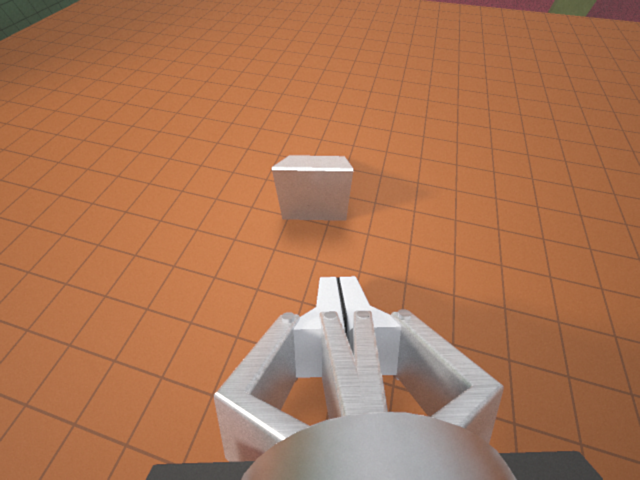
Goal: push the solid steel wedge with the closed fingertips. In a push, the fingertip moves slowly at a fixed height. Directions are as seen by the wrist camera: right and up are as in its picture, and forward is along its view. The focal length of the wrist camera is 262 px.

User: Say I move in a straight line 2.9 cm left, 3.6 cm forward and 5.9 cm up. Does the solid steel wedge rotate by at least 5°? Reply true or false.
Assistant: true

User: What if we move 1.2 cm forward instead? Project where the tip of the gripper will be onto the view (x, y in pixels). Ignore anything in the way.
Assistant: (336, 291)

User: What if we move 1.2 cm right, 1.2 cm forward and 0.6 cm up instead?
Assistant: (358, 281)

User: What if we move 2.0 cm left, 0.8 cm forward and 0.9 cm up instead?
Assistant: (300, 276)
